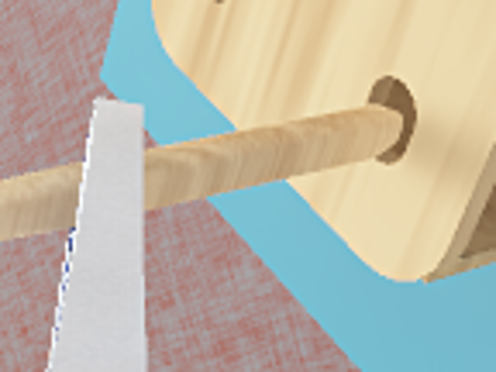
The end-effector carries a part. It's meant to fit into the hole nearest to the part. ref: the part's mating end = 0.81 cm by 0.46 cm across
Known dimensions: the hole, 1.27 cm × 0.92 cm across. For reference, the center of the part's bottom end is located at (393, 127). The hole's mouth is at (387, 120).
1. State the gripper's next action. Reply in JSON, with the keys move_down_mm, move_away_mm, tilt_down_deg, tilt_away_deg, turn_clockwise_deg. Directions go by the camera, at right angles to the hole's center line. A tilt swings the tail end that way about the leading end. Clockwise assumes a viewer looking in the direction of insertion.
{"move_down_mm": -1.1, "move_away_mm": 1.0, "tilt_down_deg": 0, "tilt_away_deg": 0, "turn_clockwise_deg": 0}
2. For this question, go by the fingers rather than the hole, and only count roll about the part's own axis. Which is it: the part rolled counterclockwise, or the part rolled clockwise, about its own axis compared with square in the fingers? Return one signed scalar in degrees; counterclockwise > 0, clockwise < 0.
-4.3
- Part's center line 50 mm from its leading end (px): (73, 195)
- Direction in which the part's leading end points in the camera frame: [0.80, -0.15, 0.58]
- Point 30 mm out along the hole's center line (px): (208, 158)
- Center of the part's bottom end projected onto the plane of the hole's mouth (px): (394, 127)
